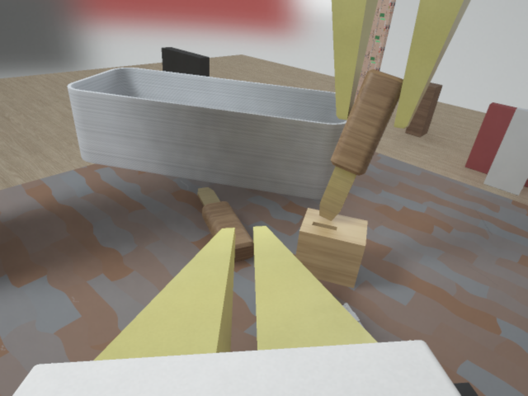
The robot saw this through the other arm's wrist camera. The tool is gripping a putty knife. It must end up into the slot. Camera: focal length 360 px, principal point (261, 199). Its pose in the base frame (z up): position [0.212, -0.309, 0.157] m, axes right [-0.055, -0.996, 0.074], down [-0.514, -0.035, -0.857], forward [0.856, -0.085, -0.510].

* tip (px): (325, 218)
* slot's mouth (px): (324, 226)
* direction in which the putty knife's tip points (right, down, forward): [-0.32, 0.89, 0.34]
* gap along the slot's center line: 1 mm
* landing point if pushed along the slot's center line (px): (325, 219)
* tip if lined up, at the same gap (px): (324, 224)
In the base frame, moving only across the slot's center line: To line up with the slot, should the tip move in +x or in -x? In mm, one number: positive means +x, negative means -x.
-7
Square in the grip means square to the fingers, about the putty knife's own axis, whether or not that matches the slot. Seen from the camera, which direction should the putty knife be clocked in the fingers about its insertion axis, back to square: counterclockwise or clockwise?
clockwise
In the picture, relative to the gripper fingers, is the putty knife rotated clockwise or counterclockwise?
It's rotated counterclockwise.
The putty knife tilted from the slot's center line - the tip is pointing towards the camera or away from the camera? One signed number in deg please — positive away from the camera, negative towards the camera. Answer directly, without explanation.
-12.9
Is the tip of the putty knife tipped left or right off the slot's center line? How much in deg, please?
left, 11.5°
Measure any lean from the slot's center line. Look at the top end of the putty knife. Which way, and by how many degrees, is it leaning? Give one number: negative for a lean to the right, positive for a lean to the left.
-11.5°
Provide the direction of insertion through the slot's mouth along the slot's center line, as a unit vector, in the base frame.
[0.00, 0.00, -1.00]
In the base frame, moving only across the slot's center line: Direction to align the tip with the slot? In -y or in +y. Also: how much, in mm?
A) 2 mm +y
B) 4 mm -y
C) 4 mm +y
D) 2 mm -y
A
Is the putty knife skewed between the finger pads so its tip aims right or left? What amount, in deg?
left, 12.2°
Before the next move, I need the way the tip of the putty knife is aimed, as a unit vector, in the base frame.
[-0.15, 0.26, -0.96]
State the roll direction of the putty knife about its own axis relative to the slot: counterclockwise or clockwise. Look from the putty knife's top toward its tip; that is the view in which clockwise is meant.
clockwise
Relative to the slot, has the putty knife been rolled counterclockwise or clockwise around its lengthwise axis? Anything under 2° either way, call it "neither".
clockwise
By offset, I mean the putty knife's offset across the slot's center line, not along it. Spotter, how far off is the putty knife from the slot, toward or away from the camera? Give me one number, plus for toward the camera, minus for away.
-7 mm
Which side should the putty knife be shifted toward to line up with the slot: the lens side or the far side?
the lens side
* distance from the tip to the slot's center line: 7 mm
